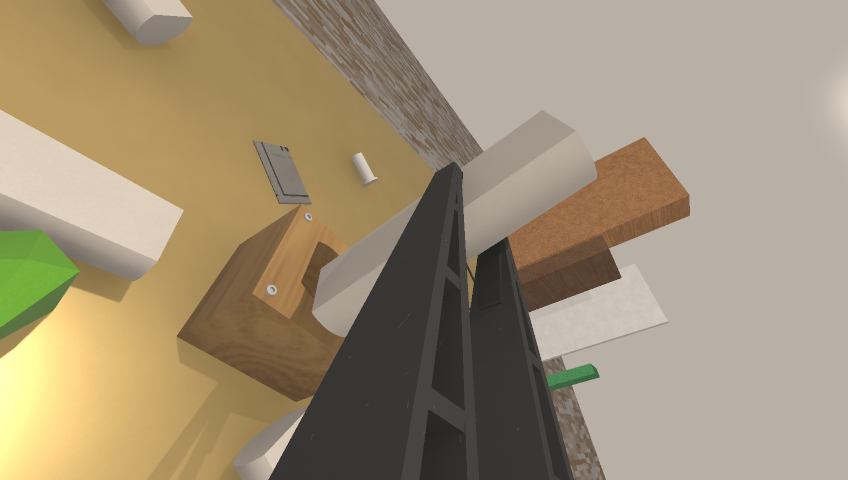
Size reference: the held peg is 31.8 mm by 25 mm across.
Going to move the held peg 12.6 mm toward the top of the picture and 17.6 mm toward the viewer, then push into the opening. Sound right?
No. That move goes the wrong way. Swing the held peg's rear end 6.9° toward the bottom of the picture and 8.6° toward the viewer, pivoting on its tip. Shift the held peg 12.6 mm toward the top of the picture and 17.6 mm away from the viewer. Then guide it straight in.
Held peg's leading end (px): (333,301)
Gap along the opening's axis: 11.2 mm
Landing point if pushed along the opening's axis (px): (313,310)
